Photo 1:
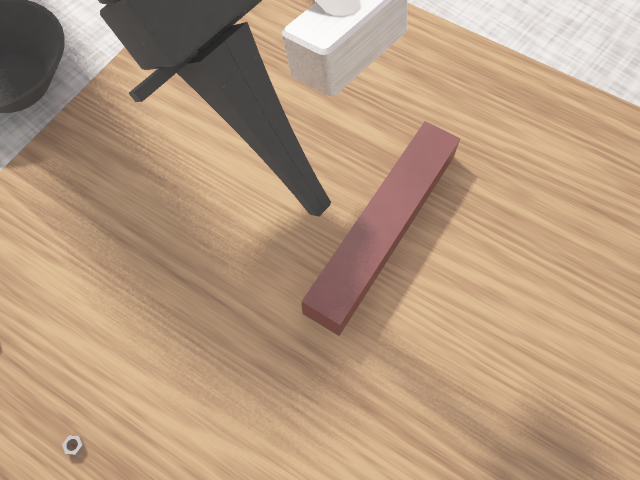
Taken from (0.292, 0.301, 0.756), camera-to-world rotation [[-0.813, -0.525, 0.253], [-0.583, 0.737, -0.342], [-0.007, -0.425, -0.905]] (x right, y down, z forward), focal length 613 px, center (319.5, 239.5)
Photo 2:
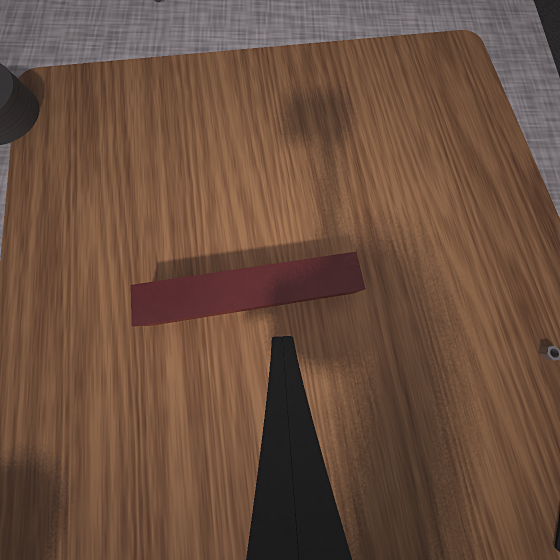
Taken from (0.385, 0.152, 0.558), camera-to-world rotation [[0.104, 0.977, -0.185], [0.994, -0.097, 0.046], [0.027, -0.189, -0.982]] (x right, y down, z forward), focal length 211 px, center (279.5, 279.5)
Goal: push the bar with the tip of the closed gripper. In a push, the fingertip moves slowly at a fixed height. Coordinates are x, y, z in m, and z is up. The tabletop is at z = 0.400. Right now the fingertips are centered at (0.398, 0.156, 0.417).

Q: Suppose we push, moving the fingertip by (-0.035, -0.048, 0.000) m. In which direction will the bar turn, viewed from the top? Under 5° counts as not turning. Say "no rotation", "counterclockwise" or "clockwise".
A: clockwise

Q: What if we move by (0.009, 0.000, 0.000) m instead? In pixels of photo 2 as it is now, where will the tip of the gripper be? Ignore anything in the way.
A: (283, 355)

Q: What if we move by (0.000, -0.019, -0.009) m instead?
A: (253, 342)
